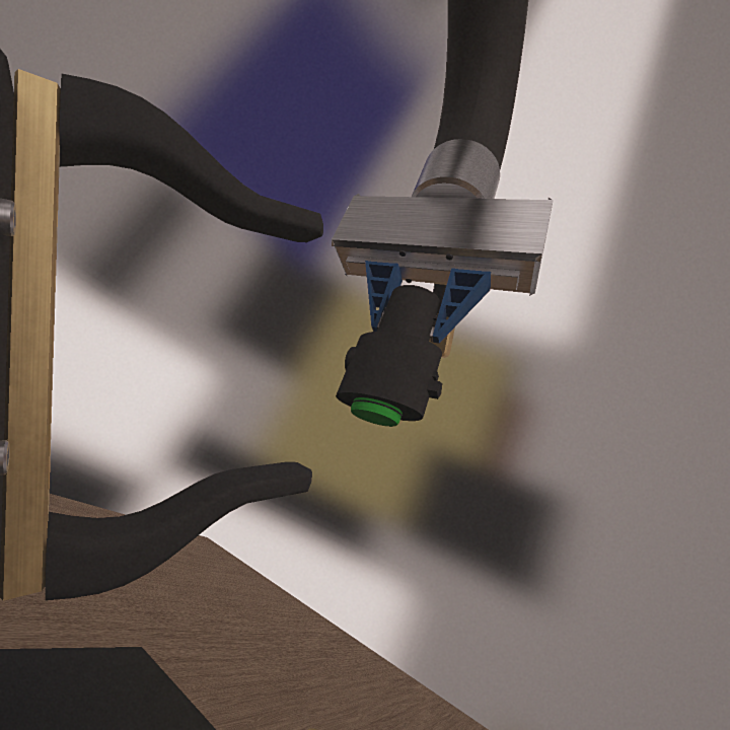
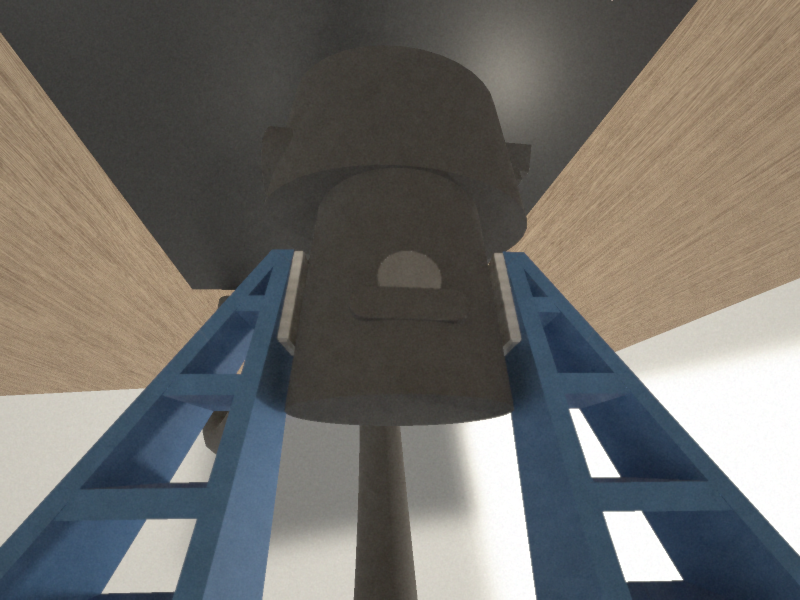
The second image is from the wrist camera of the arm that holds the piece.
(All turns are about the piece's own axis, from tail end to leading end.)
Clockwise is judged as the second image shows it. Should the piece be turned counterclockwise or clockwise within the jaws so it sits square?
counterclockwise
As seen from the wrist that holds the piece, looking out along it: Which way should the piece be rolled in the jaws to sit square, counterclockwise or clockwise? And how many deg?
4° counterclockwise
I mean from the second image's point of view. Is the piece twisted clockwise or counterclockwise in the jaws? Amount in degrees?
4° clockwise
